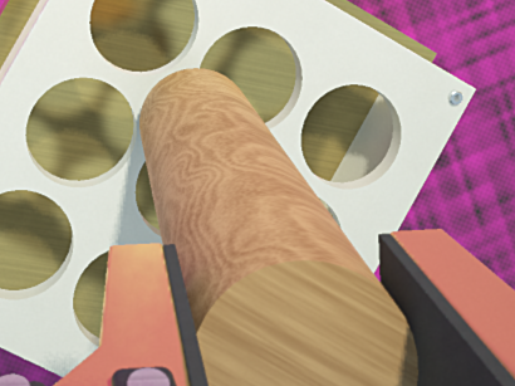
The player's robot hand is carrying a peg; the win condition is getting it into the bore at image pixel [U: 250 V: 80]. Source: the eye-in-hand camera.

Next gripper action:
Swing the peg's tail end 7° to the right, pivoting on its tip. Move the peg 19.4 mm to the right and 9.0 mm toward the top of the picture. Then slide it straight in.
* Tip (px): (195, 123)
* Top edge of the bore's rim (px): (251, 26)
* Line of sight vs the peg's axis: 22°
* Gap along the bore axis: 8.7 mm
